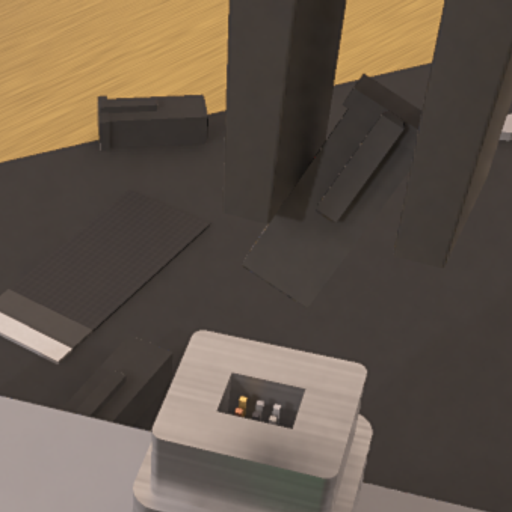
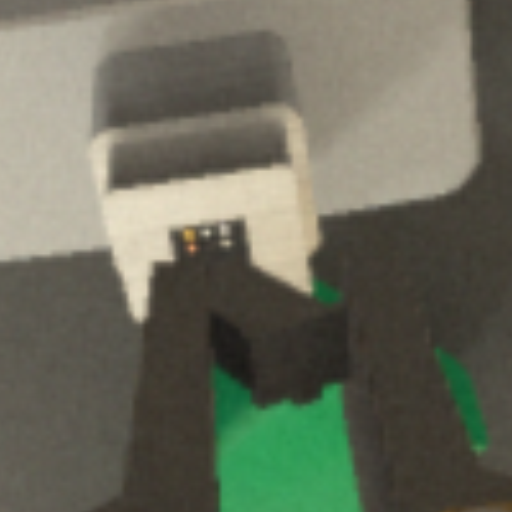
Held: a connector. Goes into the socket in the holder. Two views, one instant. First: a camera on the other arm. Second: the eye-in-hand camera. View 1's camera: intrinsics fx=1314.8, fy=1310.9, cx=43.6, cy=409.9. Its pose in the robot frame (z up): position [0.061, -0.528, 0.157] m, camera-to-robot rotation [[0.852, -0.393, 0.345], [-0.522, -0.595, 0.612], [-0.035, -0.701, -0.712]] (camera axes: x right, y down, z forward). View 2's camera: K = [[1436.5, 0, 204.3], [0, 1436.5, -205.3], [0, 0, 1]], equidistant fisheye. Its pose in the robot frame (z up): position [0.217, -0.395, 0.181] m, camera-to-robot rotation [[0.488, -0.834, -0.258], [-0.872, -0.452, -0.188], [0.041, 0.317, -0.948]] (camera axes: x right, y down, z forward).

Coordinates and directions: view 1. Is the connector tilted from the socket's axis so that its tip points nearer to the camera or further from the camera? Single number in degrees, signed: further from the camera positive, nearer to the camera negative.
-13.9
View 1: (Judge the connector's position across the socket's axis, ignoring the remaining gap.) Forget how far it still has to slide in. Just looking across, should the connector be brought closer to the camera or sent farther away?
closer
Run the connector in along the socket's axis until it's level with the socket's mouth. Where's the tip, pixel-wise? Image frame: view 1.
(267, 373)
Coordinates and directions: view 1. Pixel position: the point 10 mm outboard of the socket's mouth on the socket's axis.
(268, 335)
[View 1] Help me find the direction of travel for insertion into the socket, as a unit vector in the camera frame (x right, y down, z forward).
[0.04, 0.70, 0.71]
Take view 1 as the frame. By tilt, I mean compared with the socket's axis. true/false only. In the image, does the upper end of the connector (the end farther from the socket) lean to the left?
false
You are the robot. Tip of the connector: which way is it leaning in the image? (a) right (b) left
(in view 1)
b
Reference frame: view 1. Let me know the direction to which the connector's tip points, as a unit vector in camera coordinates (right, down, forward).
[-0.45, 0.71, 0.54]
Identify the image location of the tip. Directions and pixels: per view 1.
(278, 277)
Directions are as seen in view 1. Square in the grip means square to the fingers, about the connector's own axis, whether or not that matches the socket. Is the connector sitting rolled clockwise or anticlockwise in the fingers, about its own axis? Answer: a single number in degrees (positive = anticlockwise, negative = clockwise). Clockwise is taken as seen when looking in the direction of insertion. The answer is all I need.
6.7
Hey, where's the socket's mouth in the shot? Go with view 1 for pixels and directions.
(261, 400)
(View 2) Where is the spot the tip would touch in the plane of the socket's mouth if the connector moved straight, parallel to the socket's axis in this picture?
(200, 215)
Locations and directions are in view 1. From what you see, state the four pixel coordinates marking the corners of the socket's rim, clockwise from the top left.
(231, 372), (305, 388), (292, 429), (216, 411)
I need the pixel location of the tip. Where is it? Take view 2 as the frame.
(206, 295)
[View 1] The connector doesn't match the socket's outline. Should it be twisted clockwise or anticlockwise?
anticlockwise
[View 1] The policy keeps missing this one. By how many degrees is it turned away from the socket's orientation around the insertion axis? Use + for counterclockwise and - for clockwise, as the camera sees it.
-3.6°
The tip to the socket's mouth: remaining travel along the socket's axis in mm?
14.5 mm
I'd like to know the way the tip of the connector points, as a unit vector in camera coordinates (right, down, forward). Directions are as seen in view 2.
[-0.39, 0.05, 0.92]
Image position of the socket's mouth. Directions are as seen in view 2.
(210, 247)
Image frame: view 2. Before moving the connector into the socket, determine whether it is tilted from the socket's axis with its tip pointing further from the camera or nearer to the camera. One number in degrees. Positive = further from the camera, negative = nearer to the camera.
20.3
